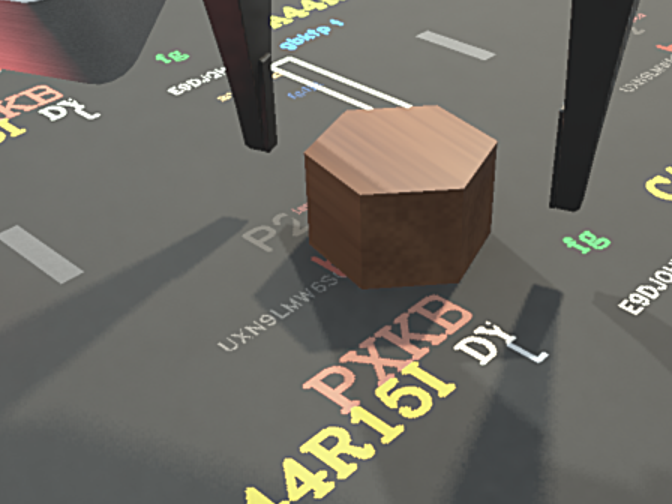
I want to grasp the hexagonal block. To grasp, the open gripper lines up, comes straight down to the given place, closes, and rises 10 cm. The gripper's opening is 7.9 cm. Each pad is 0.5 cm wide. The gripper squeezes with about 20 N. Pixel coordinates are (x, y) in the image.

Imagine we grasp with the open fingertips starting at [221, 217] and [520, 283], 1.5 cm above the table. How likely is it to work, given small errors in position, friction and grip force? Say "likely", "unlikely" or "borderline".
unlikely
